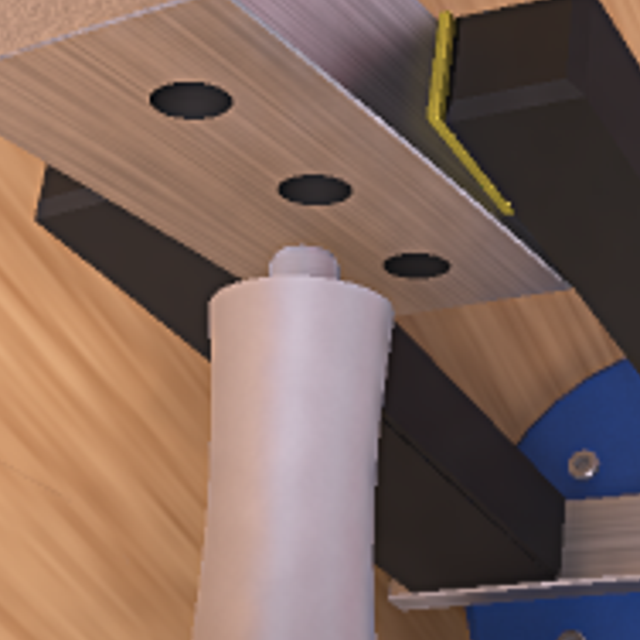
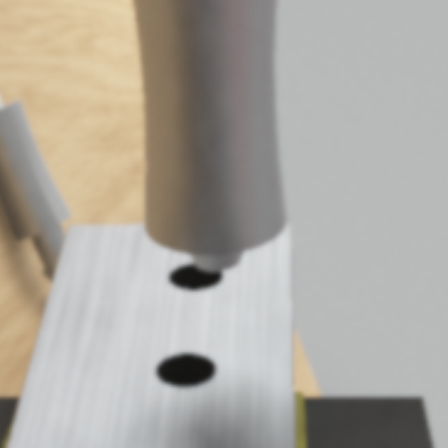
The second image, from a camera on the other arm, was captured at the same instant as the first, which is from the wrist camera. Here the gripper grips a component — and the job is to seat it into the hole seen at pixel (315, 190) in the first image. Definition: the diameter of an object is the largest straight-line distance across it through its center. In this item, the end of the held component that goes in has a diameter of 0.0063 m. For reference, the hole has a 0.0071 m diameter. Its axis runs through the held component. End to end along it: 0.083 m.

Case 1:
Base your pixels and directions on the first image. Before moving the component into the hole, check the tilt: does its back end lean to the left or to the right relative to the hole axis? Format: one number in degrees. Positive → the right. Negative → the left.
-1
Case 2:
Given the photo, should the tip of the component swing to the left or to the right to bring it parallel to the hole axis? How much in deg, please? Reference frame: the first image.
Left, 1°
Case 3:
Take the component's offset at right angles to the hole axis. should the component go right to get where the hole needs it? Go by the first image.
yes
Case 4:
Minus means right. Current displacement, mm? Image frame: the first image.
0.6 mm
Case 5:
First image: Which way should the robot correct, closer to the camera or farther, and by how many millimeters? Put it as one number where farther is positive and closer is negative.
+8.1 mm
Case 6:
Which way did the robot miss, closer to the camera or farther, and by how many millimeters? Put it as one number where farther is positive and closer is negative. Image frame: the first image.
-8.1 mm
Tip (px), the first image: [305, 256]
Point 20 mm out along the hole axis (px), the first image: [307, 388]
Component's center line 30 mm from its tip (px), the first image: [286, 586]
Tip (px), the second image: [217, 260]
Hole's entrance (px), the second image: [186, 369]
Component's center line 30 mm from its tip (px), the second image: [205, 10]
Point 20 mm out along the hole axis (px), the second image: [178, 214]
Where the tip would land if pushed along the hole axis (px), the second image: [219, 335]
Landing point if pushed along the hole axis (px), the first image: [309, 153]
